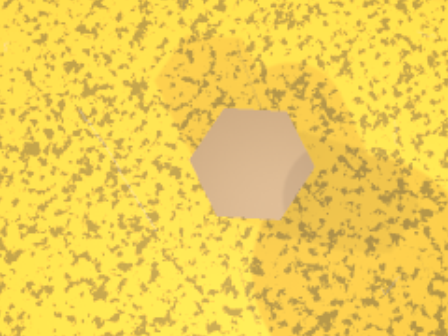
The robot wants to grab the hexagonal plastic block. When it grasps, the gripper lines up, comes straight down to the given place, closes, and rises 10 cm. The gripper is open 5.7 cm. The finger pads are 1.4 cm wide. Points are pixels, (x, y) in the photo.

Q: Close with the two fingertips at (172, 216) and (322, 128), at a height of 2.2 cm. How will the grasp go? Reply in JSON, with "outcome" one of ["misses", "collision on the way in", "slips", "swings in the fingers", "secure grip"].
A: {"outcome": "secure grip"}
